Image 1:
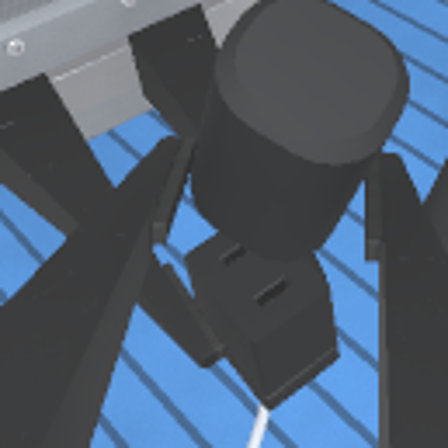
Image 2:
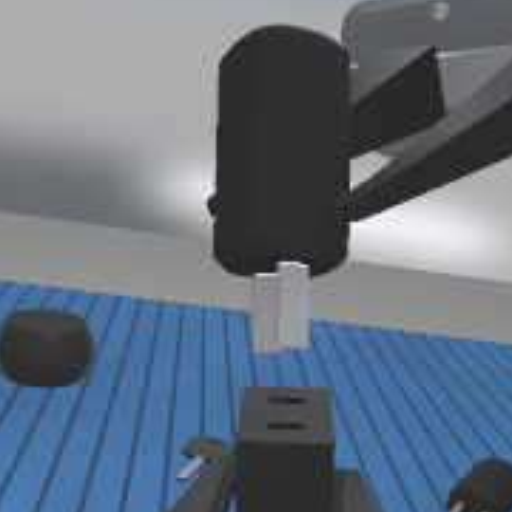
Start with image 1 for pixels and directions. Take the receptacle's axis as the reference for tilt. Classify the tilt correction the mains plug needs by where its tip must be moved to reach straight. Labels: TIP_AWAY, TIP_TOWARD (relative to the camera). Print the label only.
TIP_TOWARD
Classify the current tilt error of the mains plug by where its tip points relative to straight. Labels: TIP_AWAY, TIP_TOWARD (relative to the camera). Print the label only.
TIP_AWAY
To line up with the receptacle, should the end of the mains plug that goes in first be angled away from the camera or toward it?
toward
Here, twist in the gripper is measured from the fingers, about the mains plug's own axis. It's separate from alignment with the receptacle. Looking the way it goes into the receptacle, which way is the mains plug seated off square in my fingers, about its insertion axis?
Clockwise
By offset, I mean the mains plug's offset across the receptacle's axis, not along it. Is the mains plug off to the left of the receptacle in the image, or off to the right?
It's off to the right.
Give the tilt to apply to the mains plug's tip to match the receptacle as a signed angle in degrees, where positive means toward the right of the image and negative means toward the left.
+11.8°
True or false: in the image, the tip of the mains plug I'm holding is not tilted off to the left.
False
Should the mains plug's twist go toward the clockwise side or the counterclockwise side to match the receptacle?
clockwise
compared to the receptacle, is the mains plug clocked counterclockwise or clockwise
counterclockwise
